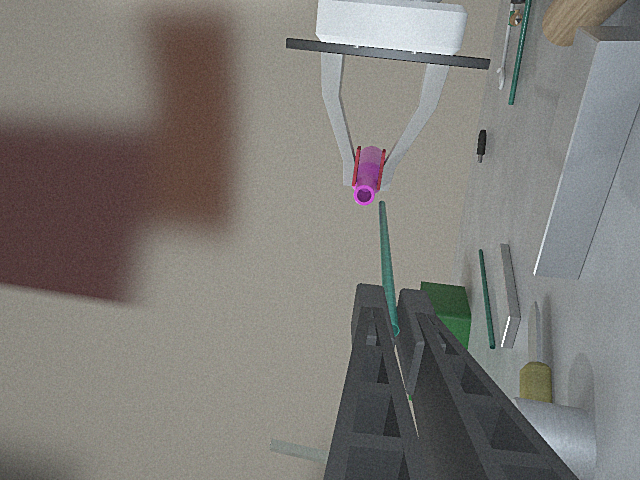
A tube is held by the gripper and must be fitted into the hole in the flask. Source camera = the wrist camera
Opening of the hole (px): [364, 195]

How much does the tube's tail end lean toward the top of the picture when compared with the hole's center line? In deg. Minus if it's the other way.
1
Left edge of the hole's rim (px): [356, 195]

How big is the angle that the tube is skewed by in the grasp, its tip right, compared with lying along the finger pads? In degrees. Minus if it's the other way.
5
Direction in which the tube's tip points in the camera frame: [0.12, -0.31, 0.94]
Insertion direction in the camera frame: [0.15, -0.33, 0.93]

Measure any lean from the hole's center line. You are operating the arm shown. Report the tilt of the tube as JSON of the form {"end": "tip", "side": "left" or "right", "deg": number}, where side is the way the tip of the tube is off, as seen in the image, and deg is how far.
{"end": "tip", "side": "left", "deg": 2}

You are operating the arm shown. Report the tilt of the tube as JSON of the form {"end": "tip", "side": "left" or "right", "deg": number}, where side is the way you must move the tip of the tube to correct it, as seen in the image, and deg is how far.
{"end": "tip", "side": "right", "deg": 2}
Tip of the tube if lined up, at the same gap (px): [364, 195]
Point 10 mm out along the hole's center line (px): [363, 199]
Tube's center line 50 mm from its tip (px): [383, 225]

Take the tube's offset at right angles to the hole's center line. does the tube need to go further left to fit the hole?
yes

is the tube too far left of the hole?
no

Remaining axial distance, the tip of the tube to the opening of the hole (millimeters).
Hard to tell from nearly end-on: about 0 to 12 mm. A side view would help.

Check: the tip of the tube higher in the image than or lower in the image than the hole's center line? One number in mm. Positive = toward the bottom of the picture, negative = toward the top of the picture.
5.1
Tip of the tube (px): [381, 204]
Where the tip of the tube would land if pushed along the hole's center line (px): [381, 203]
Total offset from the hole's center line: 12.6 mm
